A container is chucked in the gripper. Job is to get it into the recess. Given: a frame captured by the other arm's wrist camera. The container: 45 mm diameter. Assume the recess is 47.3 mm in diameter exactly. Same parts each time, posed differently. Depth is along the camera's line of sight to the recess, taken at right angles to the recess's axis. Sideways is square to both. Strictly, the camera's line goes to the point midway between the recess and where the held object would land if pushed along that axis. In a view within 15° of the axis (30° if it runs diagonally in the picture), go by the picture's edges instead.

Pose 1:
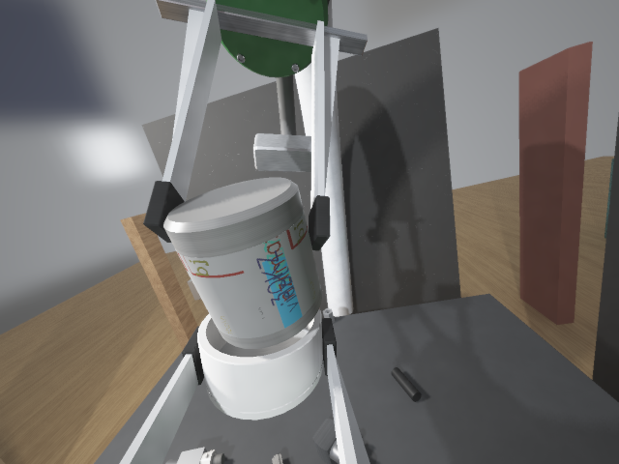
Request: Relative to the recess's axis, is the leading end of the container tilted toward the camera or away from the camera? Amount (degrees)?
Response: away, 10°
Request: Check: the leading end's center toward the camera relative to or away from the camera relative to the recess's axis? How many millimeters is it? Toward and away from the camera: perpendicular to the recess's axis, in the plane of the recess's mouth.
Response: toward, 3.5 mm
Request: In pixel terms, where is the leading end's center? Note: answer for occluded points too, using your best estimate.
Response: (271, 305)
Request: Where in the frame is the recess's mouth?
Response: (262, 317)
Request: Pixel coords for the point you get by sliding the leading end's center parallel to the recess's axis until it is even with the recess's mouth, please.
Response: (273, 319)

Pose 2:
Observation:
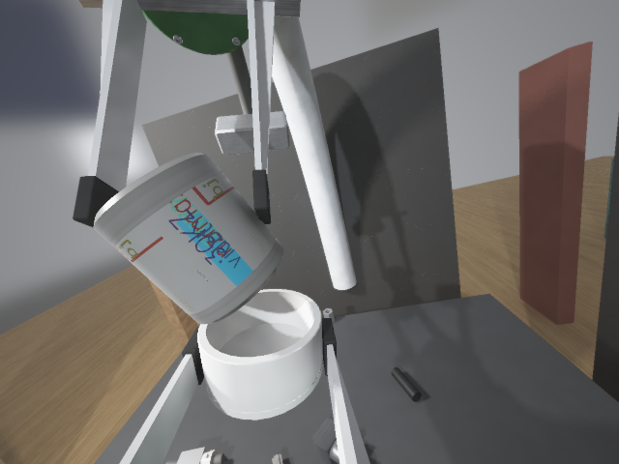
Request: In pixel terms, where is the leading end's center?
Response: (244, 282)
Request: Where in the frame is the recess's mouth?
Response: (262, 317)
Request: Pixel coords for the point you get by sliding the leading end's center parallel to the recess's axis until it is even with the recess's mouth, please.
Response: (248, 318)

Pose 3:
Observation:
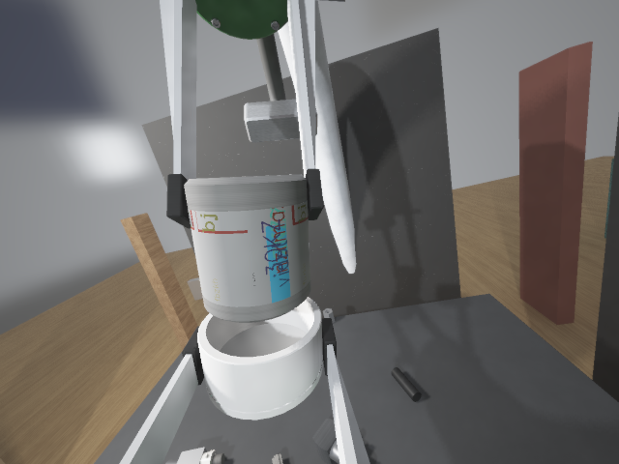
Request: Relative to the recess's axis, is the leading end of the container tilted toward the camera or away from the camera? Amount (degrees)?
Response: 0°
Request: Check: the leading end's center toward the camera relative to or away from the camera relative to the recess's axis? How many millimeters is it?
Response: 0.0 mm
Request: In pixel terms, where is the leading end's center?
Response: (260, 293)
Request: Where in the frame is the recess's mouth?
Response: (262, 317)
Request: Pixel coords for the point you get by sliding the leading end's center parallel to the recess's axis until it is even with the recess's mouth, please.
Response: (262, 317)

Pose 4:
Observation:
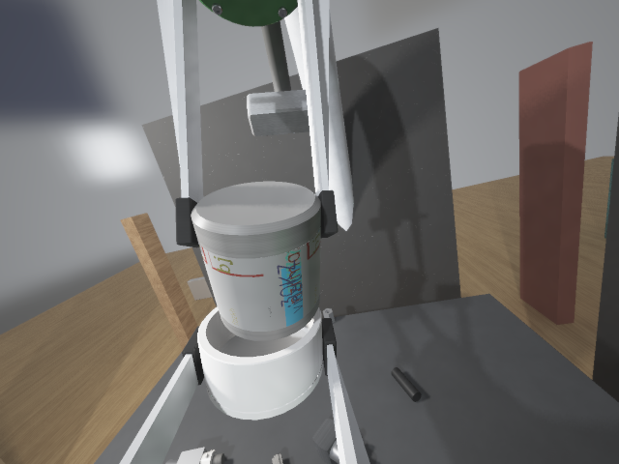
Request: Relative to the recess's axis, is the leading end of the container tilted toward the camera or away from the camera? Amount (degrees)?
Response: away, 15°
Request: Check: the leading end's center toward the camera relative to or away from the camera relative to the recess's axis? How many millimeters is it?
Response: away, 3.5 mm
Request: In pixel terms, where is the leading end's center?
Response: (271, 300)
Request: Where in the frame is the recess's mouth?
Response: (262, 317)
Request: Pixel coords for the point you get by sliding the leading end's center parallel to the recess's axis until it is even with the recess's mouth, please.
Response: (272, 311)

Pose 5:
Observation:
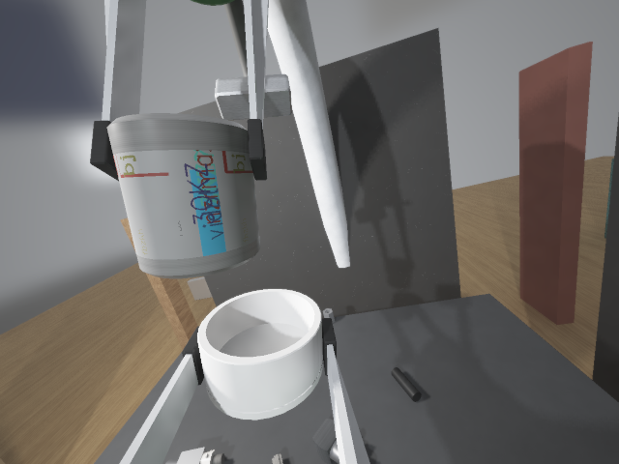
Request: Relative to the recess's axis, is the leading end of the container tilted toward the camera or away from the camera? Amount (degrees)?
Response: 0°
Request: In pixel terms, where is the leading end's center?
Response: (206, 257)
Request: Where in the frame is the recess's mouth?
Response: (262, 317)
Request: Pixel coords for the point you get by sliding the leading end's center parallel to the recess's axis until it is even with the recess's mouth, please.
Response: (215, 319)

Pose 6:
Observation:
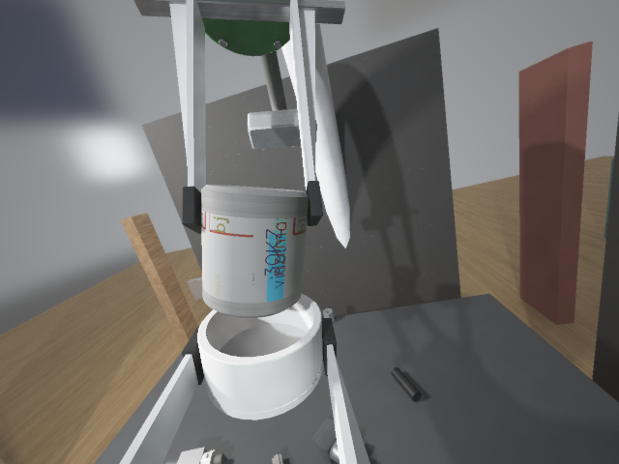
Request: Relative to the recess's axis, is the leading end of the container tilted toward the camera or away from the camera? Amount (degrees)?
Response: toward, 1°
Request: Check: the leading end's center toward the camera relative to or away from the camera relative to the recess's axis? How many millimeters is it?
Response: away, 9.3 mm
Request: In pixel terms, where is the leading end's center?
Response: (254, 294)
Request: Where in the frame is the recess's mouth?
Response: (262, 317)
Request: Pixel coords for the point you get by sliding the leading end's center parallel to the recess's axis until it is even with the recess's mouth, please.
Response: (255, 307)

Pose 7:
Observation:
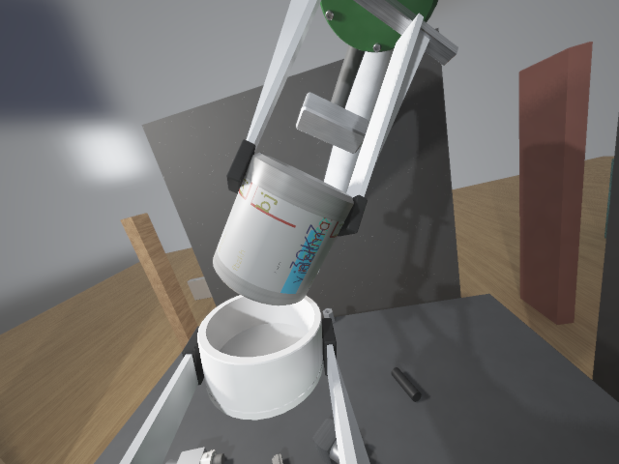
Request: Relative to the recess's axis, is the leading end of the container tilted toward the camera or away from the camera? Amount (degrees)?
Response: away, 8°
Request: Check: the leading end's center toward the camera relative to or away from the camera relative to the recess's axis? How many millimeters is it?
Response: away, 7.1 mm
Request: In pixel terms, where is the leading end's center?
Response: (261, 275)
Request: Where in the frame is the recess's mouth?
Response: (262, 317)
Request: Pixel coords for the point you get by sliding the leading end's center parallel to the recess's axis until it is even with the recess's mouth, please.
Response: (264, 308)
